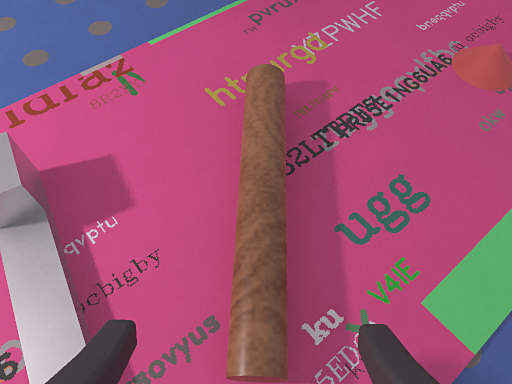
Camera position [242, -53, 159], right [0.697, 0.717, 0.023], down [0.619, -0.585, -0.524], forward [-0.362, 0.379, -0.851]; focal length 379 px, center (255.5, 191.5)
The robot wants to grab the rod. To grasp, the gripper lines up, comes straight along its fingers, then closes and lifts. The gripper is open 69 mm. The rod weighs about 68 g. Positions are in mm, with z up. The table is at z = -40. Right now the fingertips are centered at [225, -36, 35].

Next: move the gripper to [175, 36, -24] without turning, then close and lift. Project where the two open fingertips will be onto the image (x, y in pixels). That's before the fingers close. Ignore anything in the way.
[217, 196] and [339, 199]

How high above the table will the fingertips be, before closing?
16 mm

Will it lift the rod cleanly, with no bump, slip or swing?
Yes
